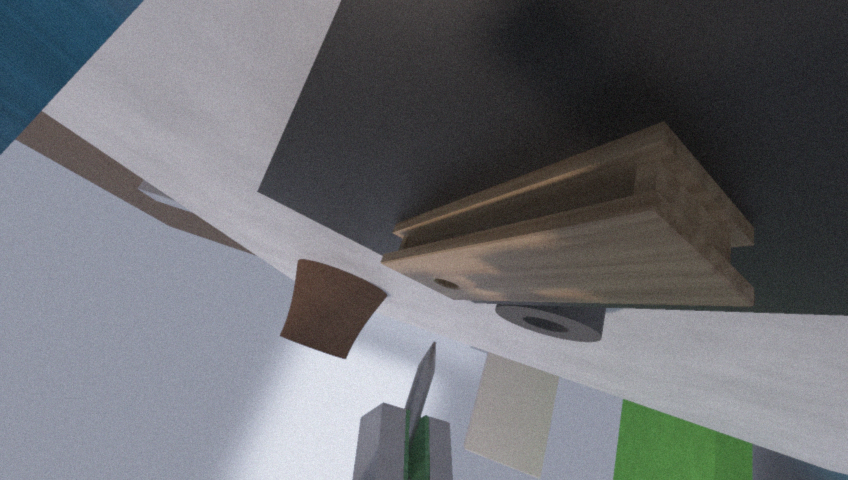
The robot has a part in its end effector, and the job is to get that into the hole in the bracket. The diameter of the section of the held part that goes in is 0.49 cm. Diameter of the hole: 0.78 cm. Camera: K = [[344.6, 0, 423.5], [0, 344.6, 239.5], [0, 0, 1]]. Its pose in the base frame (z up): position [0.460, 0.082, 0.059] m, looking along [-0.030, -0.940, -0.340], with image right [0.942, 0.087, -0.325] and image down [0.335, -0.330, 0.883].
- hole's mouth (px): [446, 284]
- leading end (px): [435, 341]
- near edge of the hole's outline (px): [447, 281]
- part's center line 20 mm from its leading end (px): [411, 415]
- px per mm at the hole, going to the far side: 0.8
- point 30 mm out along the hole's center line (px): [414, 382]
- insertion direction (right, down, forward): [0.32, -0.88, 0.34]
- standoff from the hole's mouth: 18 mm
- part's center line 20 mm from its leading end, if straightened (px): [411, 415]
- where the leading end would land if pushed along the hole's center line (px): [453, 283]
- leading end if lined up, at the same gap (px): [428, 340]
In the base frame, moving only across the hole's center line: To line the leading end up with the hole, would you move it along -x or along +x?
-x
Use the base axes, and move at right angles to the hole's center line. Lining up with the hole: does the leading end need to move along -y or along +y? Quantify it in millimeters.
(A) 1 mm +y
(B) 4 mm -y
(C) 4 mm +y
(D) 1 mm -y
B
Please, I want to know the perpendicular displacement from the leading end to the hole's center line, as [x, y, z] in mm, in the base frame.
[-1.6, -3.7, 0.0]
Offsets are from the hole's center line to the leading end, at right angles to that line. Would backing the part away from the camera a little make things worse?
No
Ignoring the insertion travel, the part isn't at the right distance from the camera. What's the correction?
Move it farther from the camera.
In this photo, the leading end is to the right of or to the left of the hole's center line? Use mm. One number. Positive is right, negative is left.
2
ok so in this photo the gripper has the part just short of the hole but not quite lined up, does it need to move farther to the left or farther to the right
farther to the left
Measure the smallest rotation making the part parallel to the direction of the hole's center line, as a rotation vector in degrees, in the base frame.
[0, 0, 0]
